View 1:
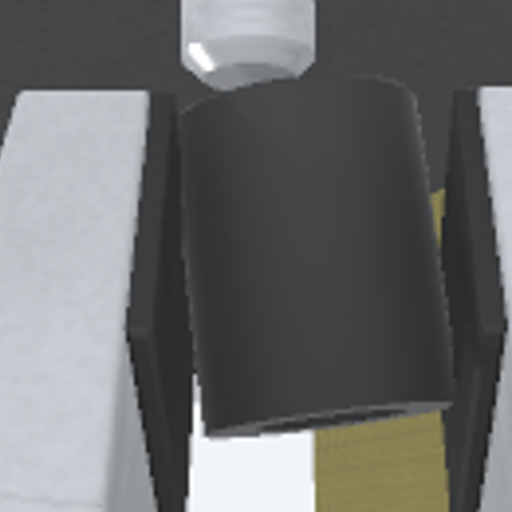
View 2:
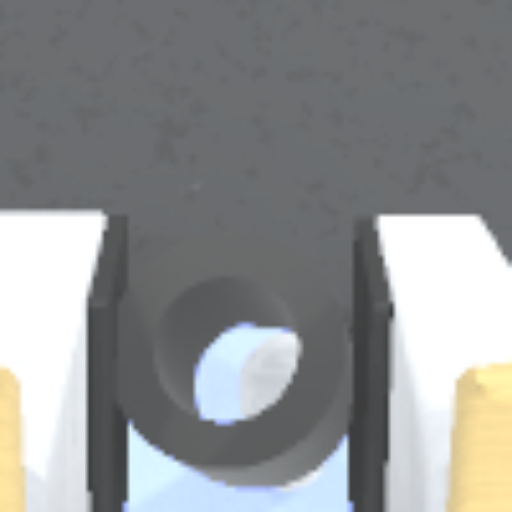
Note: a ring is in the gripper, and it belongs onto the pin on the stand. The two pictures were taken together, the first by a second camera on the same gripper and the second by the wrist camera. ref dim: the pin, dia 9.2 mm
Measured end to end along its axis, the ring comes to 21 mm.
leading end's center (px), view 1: (293, 114)
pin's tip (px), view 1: (249, 77)
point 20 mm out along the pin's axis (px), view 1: (255, 371)
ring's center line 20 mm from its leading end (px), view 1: (331, 410)
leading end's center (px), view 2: (257, 385)
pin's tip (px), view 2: (293, 384)
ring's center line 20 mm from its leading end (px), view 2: (227, 349)
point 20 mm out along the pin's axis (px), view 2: (296, 351)
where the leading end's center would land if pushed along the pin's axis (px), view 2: (257, 389)
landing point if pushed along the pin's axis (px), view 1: (292, 74)

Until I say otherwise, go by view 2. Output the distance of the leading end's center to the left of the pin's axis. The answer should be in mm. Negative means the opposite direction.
3

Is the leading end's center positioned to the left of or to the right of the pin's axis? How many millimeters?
left, 3 mm

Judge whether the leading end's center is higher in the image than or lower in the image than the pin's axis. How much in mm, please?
0 mm

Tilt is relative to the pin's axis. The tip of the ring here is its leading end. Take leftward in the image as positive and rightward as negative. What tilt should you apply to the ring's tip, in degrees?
5°

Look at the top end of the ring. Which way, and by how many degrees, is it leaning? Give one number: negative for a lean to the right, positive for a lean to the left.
+5°
